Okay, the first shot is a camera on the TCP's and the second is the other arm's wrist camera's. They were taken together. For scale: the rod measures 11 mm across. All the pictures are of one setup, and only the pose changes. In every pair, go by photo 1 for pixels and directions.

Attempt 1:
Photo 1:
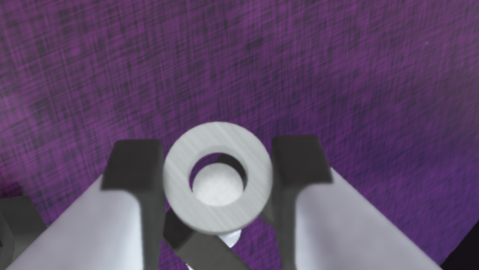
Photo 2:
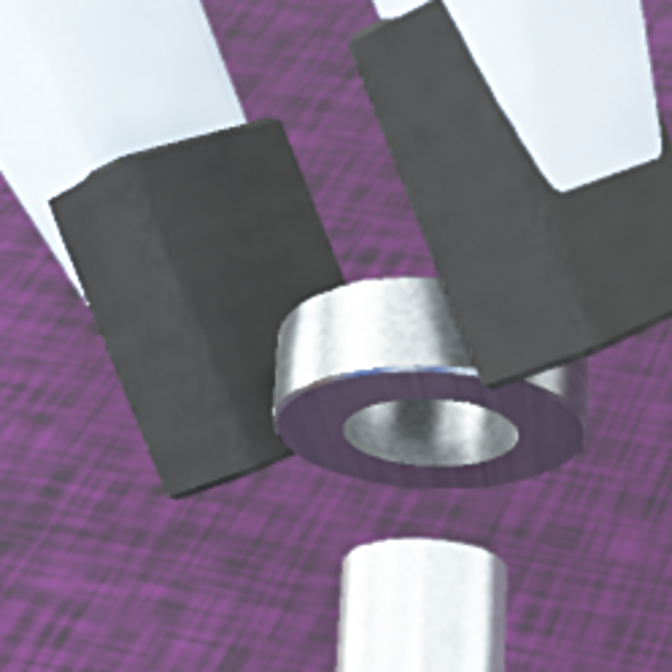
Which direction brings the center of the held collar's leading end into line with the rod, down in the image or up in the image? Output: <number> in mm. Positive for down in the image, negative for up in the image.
-0.1
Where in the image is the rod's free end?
x=217, y=188
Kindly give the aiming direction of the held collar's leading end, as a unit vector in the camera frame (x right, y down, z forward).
[-0.04, 0.34, 0.94]

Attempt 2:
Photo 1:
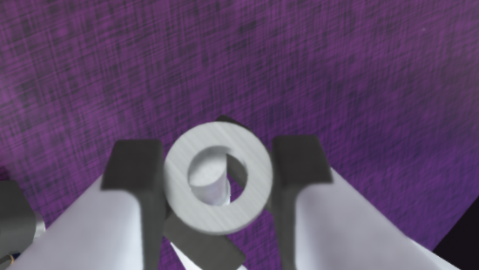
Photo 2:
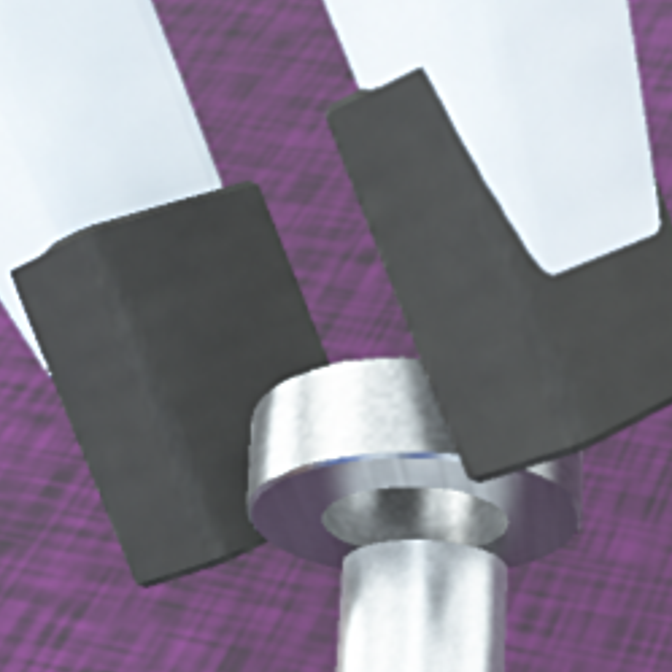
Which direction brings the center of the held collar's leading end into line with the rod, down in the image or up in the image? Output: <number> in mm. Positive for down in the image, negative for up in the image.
-4.6
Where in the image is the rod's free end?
x=200, y=159
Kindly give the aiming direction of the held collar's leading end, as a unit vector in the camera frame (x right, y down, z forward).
[-0.01, 0.34, 0.94]

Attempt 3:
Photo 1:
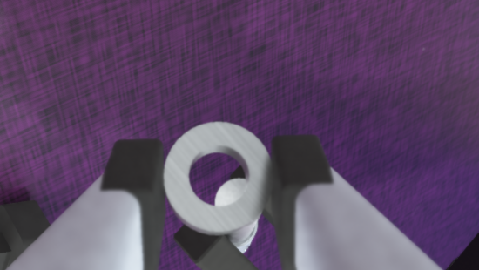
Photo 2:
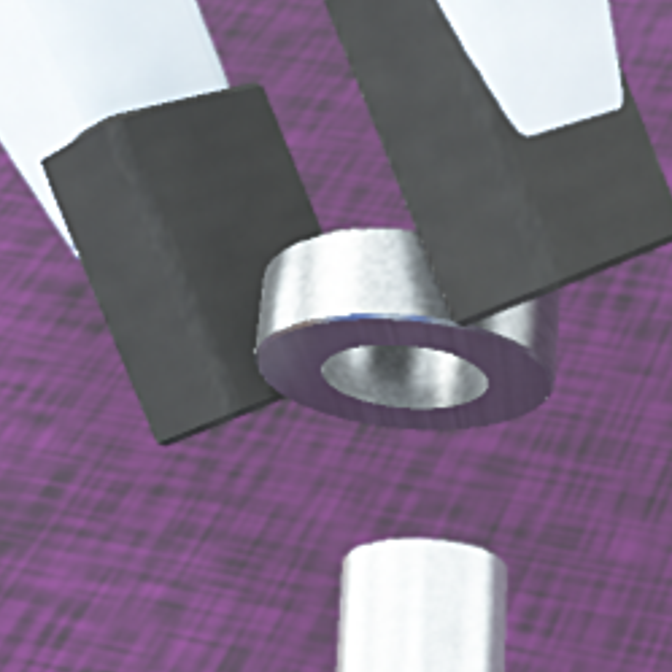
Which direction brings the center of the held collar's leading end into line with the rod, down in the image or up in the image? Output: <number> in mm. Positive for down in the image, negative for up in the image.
2.0
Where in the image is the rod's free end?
x=239, y=202
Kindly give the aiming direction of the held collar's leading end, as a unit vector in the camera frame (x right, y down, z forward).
[-0.11, 0.34, 0.93]

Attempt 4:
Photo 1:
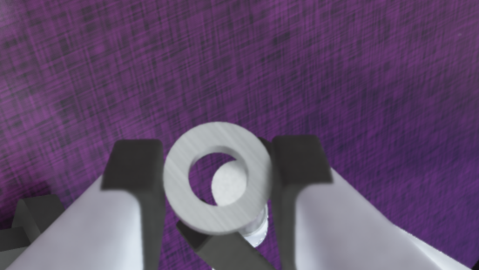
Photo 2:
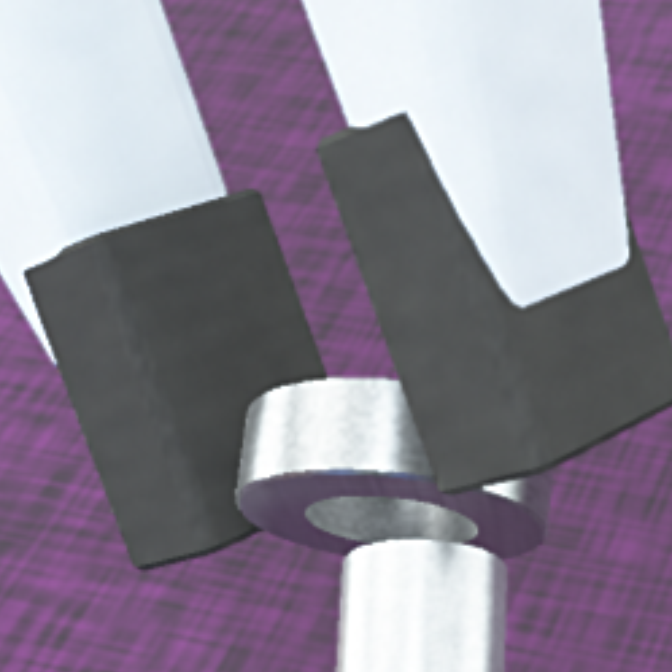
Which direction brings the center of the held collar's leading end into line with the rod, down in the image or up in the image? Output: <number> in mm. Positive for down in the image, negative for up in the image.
0.4
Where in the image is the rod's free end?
x=237, y=186
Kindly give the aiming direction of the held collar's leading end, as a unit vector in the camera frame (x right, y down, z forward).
[-0.08, 0.34, 0.94]

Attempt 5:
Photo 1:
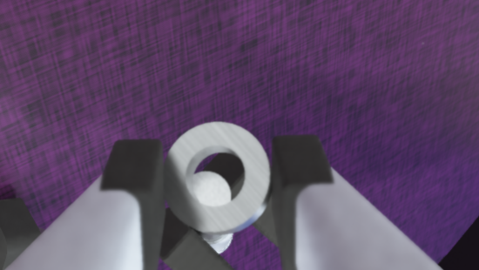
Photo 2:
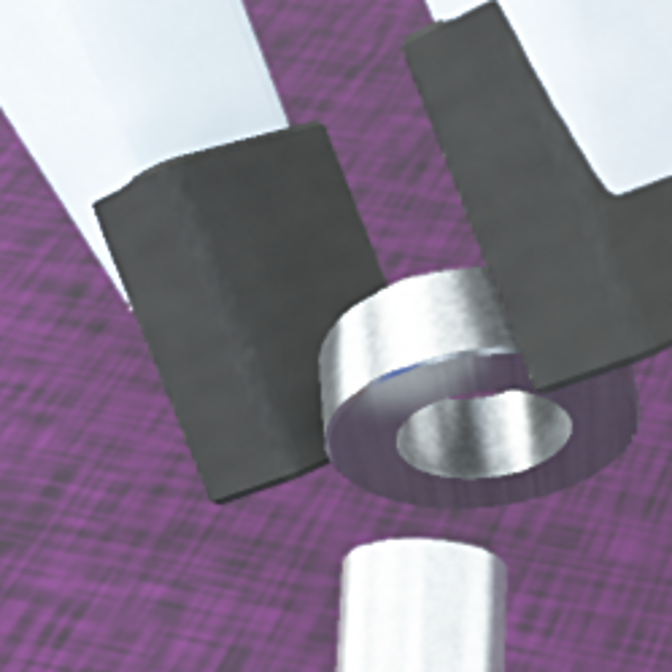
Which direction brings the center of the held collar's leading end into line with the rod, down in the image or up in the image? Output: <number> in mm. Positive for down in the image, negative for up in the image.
1.8
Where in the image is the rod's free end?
x=205, y=196
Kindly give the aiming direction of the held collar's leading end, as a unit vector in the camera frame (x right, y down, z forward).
[0.14, 0.33, 0.93]

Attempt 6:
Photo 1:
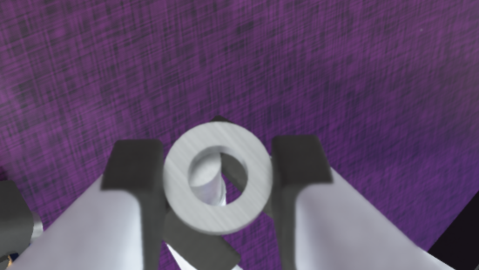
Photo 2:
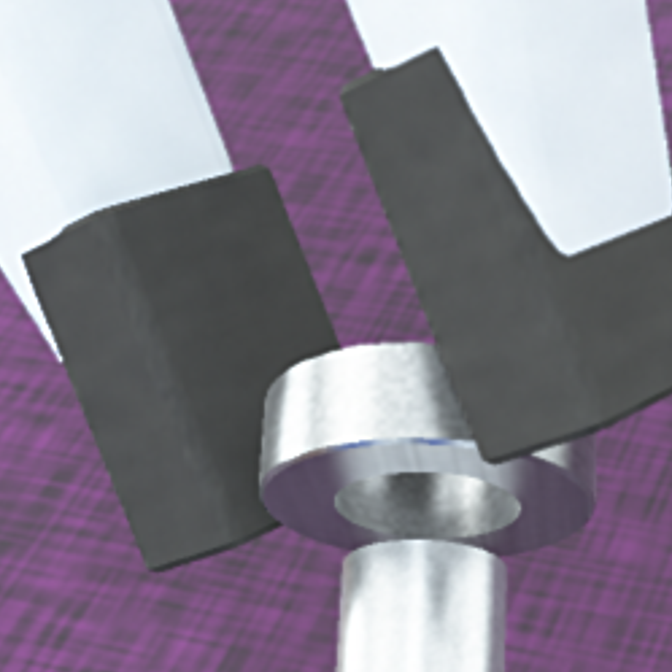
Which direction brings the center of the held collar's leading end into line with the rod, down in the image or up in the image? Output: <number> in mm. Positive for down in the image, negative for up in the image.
-4.7
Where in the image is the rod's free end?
x=194, y=160
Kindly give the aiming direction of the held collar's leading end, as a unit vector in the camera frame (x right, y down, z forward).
[-0.04, 0.34, 0.94]
